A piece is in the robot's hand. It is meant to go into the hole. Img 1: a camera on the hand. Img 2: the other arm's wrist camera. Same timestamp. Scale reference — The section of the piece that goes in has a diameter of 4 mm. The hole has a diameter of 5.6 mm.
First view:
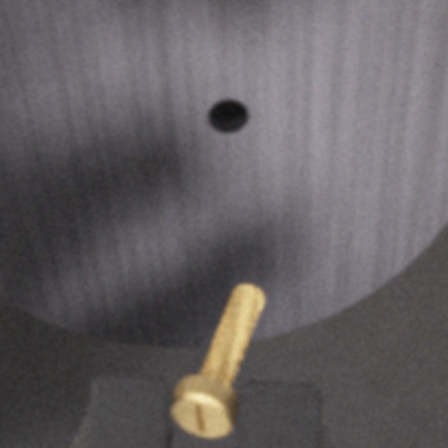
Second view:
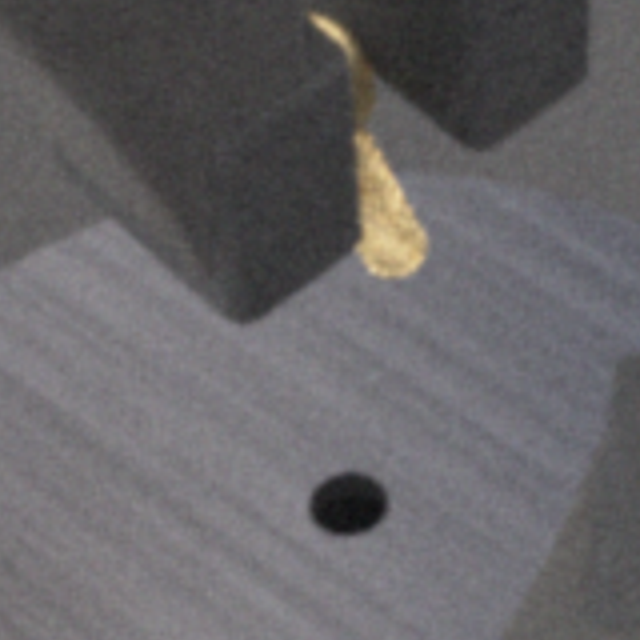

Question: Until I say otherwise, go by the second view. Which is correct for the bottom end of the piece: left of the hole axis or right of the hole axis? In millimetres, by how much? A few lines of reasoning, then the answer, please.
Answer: Tip at (396, 250), hole at (349, 504)
Gap along the axis ≈ 28.1 mm
Pushed straight in, it lands at (428, 523)
Its miss has a component of 76.3 px right
Scale that way ≈ 14.58 px/mm
Offset = 76.3 / 14.58 = 5.2 mm
=> right, 5.2 mm
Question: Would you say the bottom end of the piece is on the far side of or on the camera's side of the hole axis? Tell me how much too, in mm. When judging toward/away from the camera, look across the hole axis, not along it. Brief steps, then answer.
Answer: The second view: tip at (396, 250), hole at (349, 504)
The first view: tip at (249, 295), hole at (228, 116)
Let g be the gap along the axis, d the offset away from the second view's camera, and s the offset to the right in the second view
s ≈ 5.2 mm
In the second view it looks 14.6 mm out along the axis: 0.6 g + 0.8 d - 0.02 s = 14.6
In the first view it looks 21.3 mm out along the axis: 0.61 g - 0.62 d + 0.5 s = 21.3
Solving: g = 28.0 mm, d = -2.6 mm
=> camera's side, 2.6 mm
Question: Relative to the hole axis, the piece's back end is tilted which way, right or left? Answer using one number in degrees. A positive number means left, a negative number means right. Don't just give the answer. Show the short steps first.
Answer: Tip at (396, 250)
10 mm back along its center line: (345, 165)
If it were straight, that would be at (382, 132)
The difference has a component of 41.0 px left
At about 17.75 px/mm, that's 41.0 / 17.75 = 2.3 mm
Its back end leans asin(2.3 / 10) = 13° that way, so its tip points right
=> 13
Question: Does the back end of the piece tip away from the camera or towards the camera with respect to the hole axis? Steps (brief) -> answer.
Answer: Tip at (396, 250)
10 mm back along its center line: (345, 165)
If it were straight, that would be at (382, 132)
The difference has a component of 22.6 px towards the camera
At about 12.67 px/mm, that's 22.6 / 12.67 = 1.8 mm
Its back end leans asin(1.8 / 10) = 10° that way, so its tip points away from the camera
=> towards
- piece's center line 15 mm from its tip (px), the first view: (212, 386)
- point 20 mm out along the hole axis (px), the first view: (228, 218)
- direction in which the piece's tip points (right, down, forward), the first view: [0.36, -0.77, 0.52]
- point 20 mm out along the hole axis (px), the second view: (319, 316)
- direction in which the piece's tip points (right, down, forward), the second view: [0.17, 0.40, 0.90]
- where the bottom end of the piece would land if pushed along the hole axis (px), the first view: (246, 147)
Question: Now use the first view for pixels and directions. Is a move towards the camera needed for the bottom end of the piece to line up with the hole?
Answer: yes
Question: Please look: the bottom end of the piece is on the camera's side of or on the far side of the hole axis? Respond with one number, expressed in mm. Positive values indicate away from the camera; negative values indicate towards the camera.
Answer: 5.3
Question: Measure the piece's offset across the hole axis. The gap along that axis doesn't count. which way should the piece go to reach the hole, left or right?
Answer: left
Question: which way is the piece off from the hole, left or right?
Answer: right
